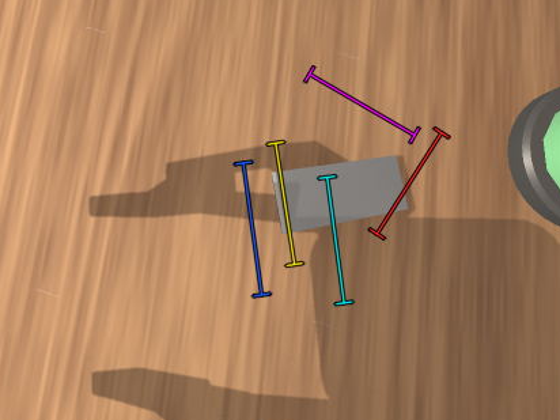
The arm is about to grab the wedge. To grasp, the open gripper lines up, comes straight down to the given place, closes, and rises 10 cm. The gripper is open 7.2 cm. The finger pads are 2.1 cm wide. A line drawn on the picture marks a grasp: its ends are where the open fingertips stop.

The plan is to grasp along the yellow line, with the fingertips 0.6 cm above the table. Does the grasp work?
Yes
